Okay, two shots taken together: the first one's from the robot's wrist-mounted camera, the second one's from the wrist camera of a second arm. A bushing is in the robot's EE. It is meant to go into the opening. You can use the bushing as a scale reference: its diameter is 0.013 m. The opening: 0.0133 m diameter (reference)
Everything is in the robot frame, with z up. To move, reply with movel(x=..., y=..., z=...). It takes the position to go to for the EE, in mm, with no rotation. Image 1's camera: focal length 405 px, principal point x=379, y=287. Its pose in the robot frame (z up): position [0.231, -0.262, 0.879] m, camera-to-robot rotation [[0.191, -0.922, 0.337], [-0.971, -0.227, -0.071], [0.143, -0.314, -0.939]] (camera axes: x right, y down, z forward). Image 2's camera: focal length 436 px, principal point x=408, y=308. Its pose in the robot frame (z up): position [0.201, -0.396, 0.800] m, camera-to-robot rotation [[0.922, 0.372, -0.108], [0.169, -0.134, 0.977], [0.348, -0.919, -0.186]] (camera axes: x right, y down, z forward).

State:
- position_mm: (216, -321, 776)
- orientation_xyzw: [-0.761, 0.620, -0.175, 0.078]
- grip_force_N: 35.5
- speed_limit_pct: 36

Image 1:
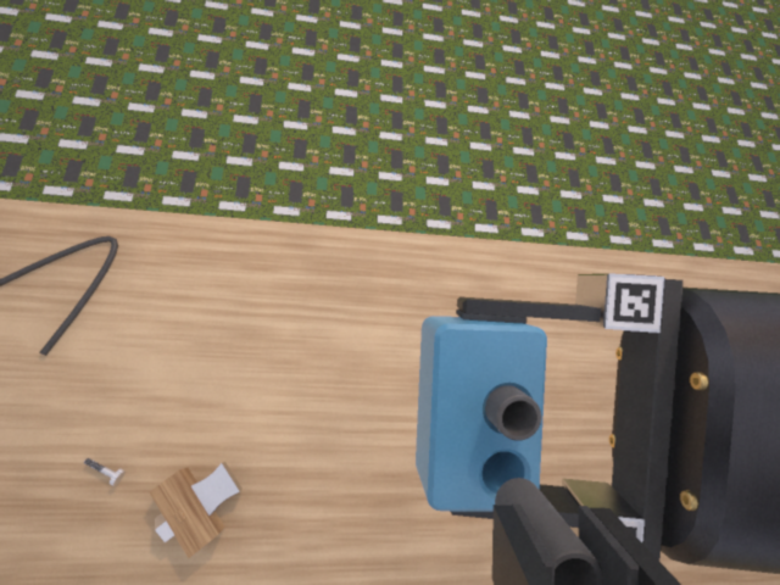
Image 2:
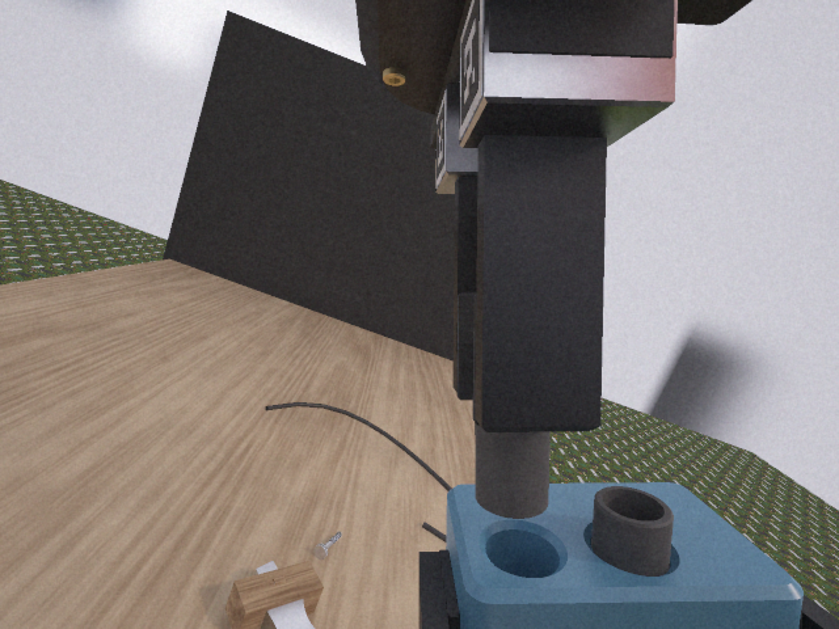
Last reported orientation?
[-0.761, 0.620, -0.175, 0.078]
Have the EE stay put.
movel(x=216, y=-321, z=776)
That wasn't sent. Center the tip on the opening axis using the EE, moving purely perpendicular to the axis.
movel(x=218, y=-321, z=777)
